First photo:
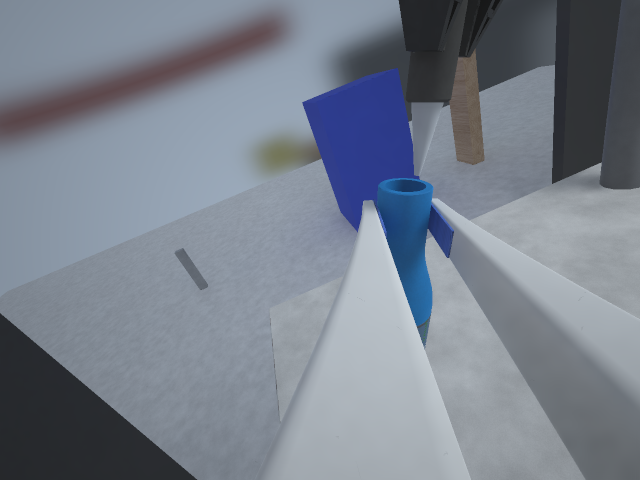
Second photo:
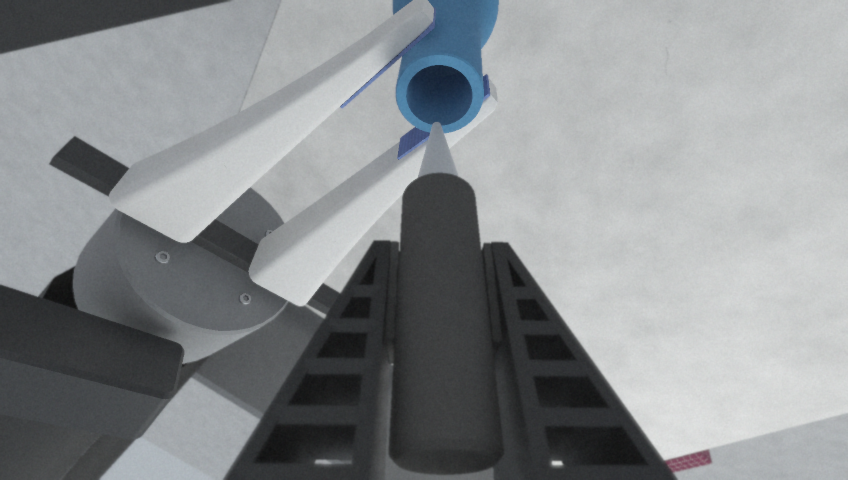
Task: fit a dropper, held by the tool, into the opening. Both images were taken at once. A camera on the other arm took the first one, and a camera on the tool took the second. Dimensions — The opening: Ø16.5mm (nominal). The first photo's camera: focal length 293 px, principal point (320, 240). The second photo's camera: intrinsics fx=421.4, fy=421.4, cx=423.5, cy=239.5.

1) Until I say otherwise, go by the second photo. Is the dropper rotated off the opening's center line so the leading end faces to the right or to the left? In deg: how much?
3° left
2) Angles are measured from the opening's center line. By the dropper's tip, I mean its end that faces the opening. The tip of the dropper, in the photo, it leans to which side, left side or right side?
left
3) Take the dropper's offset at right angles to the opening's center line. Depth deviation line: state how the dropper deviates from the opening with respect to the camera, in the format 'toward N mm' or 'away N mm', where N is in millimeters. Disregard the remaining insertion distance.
away 4.9 mm
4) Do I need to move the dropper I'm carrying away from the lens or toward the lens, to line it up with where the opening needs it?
I need to move it toward the lens.
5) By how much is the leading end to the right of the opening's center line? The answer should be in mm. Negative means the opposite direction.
-0.1
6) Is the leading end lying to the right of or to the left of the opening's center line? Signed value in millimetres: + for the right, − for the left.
-0.1
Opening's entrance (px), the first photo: (405, 185)
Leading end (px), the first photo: (417, 175)
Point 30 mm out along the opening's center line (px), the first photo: (412, 105)
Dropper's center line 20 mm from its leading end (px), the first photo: (424, 120)
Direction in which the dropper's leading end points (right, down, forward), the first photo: [0.00, 0.90, 0.44]
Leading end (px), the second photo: (436, 125)
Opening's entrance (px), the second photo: (439, 97)
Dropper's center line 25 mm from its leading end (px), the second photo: (438, 194)
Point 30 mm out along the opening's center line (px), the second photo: (433, 175)
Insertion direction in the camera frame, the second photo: [0.06, -0.75, 0.66]
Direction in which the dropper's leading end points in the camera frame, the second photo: [0.00, -0.76, 0.65]
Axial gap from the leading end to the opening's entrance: 5.2 mm
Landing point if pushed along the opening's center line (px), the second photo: (437, 114)
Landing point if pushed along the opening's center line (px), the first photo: (415, 187)
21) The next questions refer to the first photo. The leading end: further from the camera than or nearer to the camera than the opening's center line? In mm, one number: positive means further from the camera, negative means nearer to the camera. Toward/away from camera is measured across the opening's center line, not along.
-2.5
